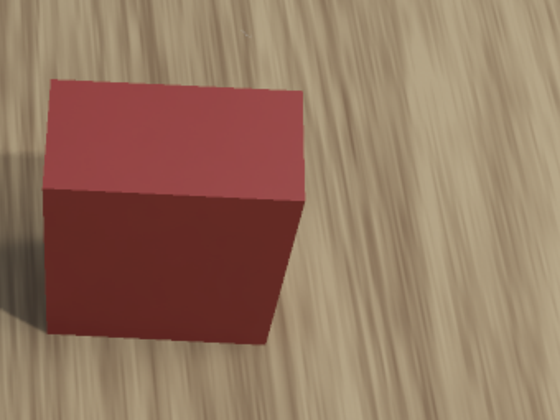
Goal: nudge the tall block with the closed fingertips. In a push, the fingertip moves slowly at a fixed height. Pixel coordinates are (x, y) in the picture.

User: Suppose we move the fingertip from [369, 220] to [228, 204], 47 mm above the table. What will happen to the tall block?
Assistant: It slides along with almost no turn.
